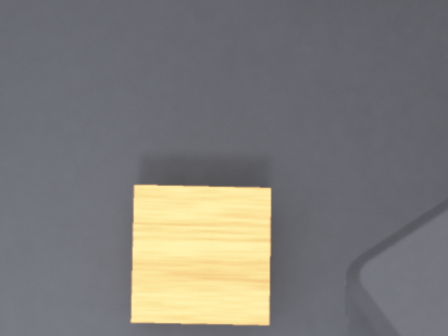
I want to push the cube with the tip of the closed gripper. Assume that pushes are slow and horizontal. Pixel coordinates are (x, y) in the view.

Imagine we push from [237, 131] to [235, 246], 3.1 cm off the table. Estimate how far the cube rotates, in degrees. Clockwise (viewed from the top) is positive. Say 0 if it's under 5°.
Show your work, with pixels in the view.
In the view, it goes mostly down.
The center of mass is at [198, 258].
The push's line passes right of the center of mass.
Pushing down, right of the center of mass, turns it clockwise.
Answer: 27
